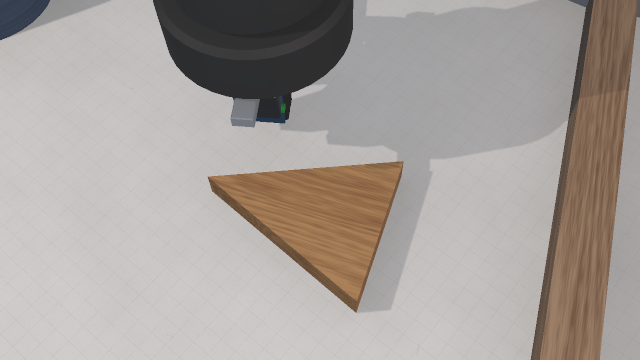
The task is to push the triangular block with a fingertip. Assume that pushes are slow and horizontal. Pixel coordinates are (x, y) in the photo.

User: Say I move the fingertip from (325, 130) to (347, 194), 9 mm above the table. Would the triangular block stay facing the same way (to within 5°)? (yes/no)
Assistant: no
